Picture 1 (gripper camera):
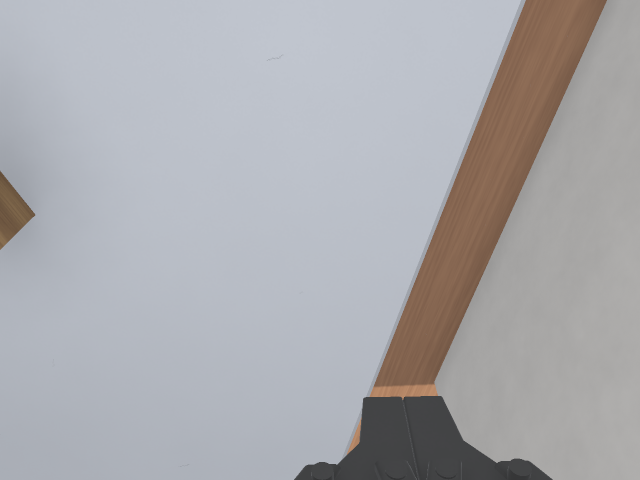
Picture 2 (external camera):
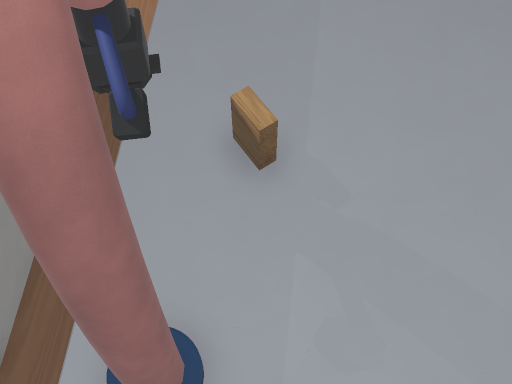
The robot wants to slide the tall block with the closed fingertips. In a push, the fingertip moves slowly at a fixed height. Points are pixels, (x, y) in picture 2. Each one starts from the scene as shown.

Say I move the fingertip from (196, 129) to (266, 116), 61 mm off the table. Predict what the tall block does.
It starts to tip over.

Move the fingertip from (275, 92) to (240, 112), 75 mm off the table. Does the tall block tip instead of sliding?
Yes
